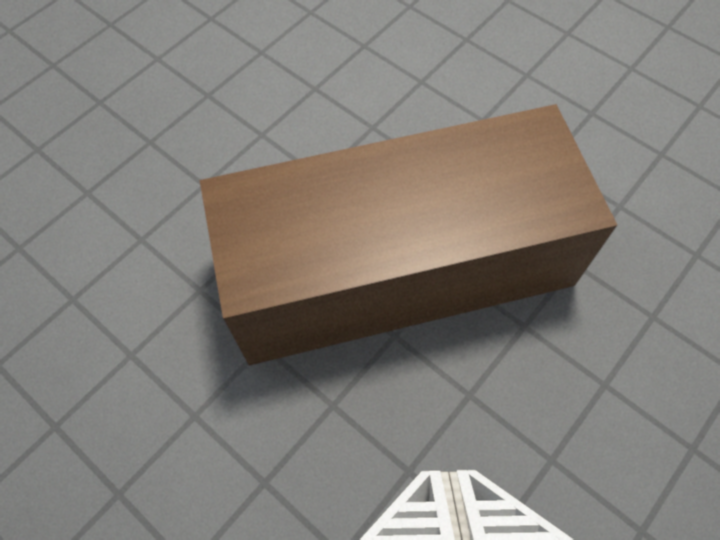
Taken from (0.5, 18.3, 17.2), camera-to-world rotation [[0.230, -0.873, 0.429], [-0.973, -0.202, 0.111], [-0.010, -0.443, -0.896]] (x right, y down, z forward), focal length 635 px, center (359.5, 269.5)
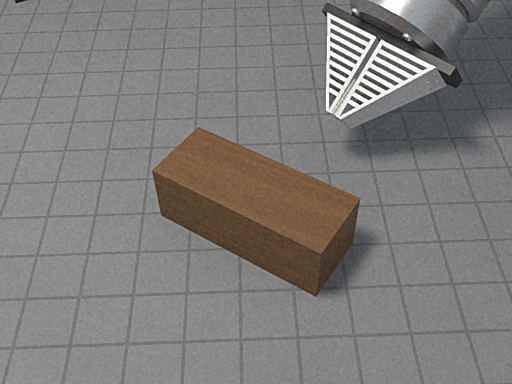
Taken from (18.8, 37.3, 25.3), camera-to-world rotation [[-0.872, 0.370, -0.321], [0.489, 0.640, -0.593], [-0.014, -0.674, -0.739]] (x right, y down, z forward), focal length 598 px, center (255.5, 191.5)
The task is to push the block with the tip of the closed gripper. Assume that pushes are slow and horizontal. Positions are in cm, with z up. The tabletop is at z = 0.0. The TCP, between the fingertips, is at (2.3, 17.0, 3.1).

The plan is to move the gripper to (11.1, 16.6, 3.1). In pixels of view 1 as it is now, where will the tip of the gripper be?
(518, 170)

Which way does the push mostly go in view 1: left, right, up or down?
up

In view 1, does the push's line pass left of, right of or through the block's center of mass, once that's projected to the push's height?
Right of it

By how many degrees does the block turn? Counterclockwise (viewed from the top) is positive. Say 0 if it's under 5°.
28

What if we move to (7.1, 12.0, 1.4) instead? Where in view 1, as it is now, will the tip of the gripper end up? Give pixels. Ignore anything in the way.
(664, 367)

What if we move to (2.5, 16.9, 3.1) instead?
(452, 496)

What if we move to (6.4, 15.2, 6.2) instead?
(599, 292)
